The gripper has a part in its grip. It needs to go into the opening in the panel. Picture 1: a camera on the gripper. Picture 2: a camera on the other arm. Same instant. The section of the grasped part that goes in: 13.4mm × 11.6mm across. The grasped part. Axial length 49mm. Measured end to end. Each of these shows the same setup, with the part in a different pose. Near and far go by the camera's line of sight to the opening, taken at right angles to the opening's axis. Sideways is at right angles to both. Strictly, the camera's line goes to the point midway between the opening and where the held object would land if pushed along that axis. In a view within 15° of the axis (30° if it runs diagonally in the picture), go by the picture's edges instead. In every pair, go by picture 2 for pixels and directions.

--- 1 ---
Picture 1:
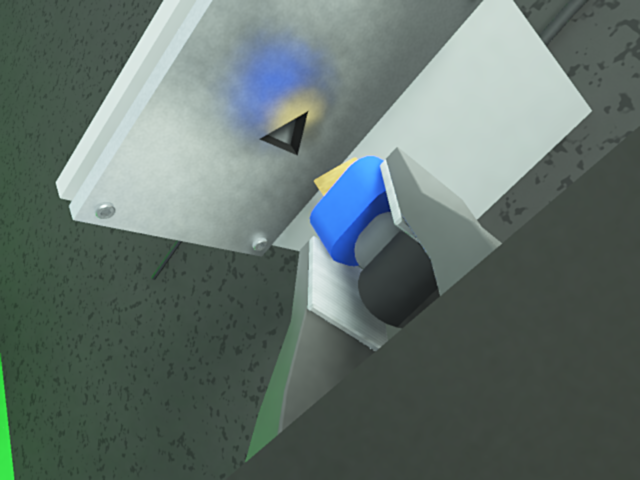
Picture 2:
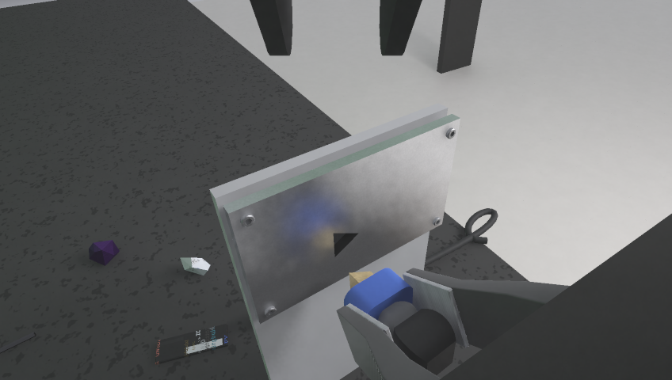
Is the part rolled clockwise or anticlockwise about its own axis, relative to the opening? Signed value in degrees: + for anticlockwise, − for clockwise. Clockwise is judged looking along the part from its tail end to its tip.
0
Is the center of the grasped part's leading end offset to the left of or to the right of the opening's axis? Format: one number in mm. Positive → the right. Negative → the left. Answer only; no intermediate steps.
-6.5
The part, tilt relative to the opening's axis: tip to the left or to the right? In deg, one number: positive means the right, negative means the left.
-3
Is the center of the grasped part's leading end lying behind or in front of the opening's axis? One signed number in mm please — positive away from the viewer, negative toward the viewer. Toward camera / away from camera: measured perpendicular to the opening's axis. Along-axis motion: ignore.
12.1
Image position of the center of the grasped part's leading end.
[356, 278]

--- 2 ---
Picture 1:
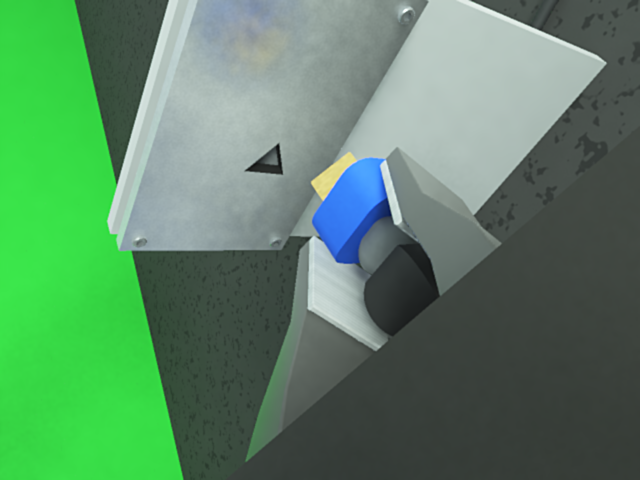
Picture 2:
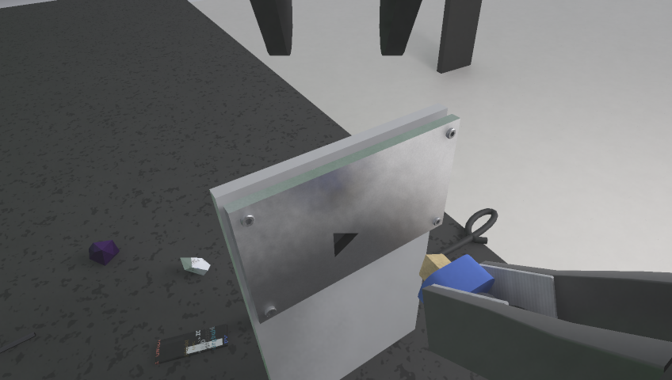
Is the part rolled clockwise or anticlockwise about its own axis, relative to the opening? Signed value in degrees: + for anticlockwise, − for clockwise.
-3
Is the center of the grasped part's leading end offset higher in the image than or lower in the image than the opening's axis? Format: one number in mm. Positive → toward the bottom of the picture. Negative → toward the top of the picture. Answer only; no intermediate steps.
-19.7
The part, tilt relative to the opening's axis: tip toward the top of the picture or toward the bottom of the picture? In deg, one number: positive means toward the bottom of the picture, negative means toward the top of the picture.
-4
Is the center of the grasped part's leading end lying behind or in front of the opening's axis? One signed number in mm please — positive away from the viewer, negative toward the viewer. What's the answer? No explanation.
11.1
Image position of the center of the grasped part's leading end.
[428, 260]

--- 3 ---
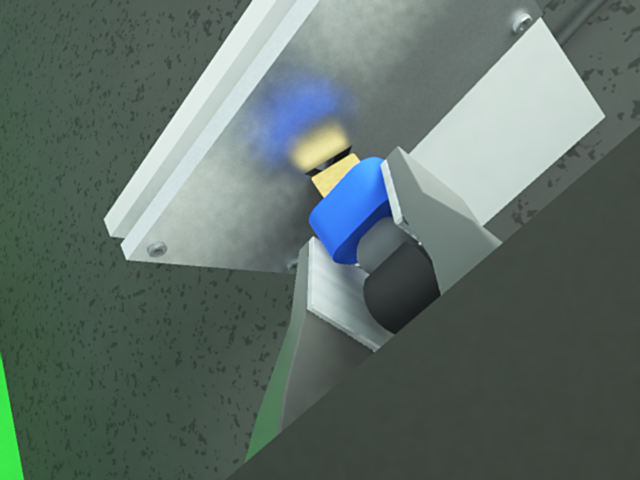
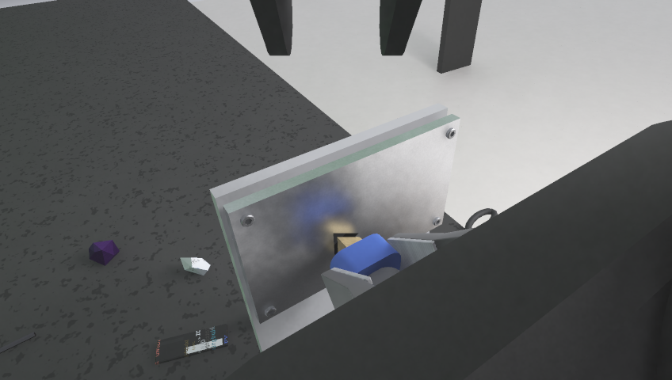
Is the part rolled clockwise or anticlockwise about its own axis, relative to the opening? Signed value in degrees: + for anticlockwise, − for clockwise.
0
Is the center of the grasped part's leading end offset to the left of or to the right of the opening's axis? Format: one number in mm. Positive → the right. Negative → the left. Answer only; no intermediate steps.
0.0
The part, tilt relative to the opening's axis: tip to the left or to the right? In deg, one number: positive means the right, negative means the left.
0
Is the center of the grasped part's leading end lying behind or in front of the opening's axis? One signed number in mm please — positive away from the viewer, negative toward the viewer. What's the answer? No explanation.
0.0
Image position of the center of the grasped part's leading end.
[344, 243]
